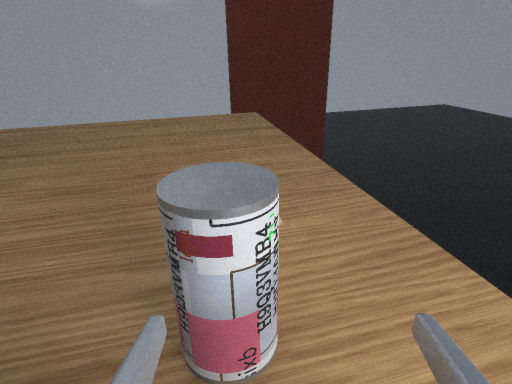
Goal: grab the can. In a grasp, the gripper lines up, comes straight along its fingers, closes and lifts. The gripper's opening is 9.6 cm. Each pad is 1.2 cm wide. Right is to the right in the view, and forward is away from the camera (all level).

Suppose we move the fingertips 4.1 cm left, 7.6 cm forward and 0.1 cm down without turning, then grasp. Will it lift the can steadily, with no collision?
Yes

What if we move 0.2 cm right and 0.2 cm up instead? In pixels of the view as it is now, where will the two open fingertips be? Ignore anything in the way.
(169, 321) and (418, 319)

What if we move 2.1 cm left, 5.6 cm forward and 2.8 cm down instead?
(161, 283) and (325, 282)

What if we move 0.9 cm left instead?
(143, 324) and (390, 322)

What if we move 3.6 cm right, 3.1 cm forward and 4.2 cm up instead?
(256, 192) and (486, 188)

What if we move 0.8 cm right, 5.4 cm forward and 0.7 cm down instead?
(206, 255) and (381, 253)

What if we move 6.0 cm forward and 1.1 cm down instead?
(195, 255) and (362, 253)
